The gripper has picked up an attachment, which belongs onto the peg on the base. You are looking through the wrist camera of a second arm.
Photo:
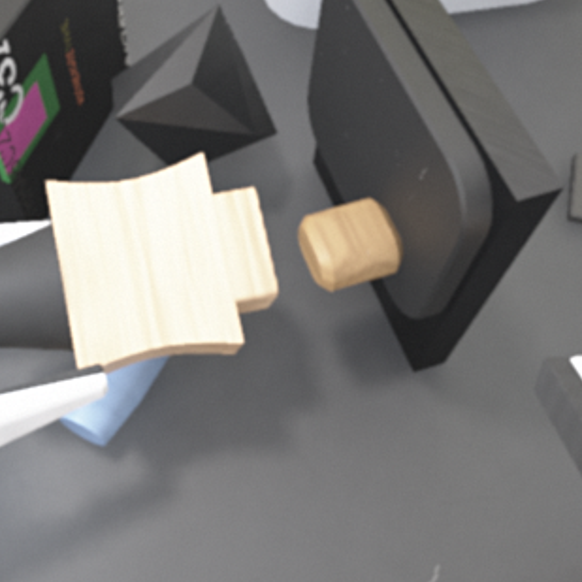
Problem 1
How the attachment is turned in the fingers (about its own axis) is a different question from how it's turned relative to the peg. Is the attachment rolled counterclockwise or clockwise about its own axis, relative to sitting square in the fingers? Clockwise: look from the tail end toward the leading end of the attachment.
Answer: clockwise
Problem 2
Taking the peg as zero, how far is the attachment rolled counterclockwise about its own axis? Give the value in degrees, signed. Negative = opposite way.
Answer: -17.0
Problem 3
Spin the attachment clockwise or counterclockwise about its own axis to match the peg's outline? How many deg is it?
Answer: 17.0 degrees counterclockwise
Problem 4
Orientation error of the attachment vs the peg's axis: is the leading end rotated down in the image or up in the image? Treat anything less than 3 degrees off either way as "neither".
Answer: down
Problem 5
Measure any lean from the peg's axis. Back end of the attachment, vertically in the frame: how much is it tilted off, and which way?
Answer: 5.1°, up
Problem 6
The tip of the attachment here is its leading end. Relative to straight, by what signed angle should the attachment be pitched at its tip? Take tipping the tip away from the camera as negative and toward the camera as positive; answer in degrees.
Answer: -2.3°
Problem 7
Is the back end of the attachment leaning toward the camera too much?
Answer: No
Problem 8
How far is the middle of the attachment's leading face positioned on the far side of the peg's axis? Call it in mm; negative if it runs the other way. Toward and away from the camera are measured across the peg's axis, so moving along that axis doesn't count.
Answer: 2
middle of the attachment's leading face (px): (261, 249)
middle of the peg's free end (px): (310, 255)
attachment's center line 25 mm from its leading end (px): (151, 270)
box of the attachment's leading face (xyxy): [245, 185, 279, 308]
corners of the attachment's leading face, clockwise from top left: (254, 185), (279, 294), (267, 308), (245, 210)
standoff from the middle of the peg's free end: 10 mm
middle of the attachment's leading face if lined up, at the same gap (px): (268, 267)
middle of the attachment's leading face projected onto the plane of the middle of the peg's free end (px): (302, 237)
